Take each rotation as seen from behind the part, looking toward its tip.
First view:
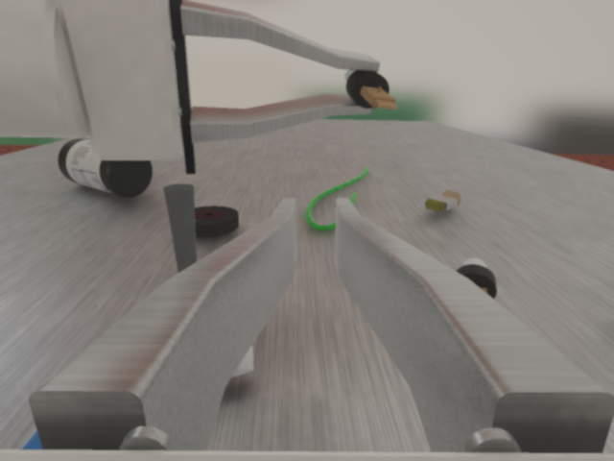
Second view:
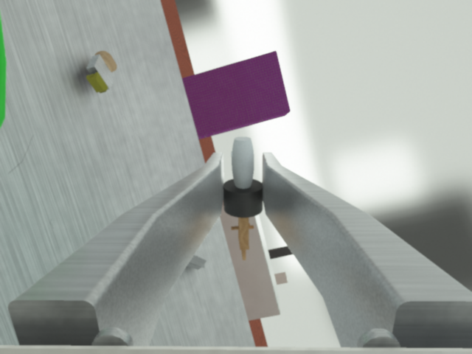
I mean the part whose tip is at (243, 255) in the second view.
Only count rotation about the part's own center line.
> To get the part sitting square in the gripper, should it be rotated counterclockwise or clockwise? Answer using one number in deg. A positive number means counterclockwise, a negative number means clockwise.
-5.0
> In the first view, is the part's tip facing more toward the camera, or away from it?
Toward
